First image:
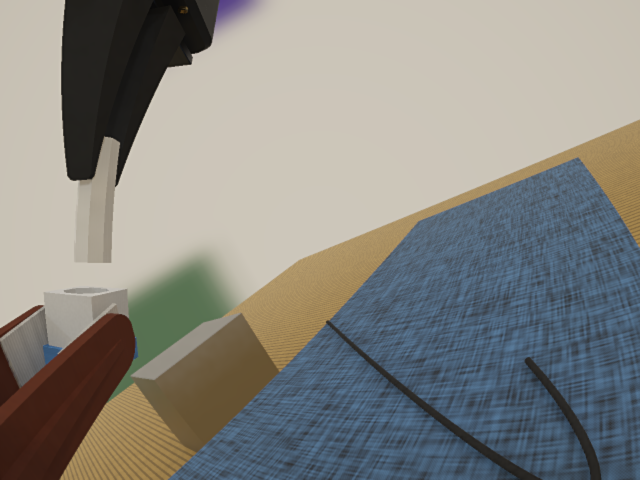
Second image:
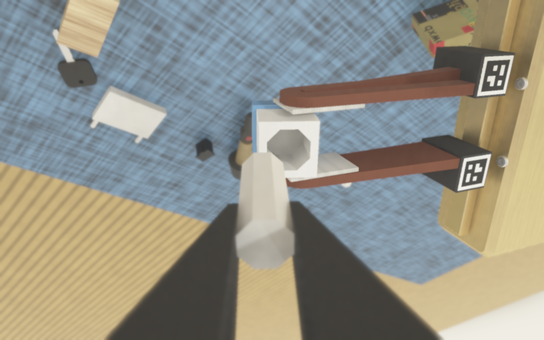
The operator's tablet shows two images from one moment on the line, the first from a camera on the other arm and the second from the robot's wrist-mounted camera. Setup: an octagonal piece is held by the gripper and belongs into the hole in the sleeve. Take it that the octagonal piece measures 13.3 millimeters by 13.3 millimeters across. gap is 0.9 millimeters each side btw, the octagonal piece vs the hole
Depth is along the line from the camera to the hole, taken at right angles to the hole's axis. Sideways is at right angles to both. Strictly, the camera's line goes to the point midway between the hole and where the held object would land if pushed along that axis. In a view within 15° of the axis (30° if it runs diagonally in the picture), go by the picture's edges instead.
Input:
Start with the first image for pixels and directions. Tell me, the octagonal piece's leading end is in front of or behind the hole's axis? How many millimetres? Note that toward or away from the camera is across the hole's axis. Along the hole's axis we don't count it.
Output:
9.8 mm behind
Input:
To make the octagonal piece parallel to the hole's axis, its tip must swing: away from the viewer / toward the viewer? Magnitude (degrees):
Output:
2 deg away
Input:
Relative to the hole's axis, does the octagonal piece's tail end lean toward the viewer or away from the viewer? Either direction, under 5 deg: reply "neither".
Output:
neither
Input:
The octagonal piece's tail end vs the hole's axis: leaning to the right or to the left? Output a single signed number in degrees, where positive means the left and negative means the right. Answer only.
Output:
-1
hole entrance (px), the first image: [85, 290]
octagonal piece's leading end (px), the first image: [92, 262]
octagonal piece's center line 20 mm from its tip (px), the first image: [94, 204]
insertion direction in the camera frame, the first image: [0.00, 1.00, -0.01]
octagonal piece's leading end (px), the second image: [262, 171]
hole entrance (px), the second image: [288, 150]
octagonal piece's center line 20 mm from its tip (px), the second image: [263, 199]
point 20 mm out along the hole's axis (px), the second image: [296, 173]
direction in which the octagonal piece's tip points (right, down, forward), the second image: [-0.03, -0.39, 0.92]
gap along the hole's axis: 8.4 mm
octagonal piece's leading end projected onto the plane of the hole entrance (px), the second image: [261, 161]
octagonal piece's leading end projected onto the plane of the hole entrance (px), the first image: [93, 286]
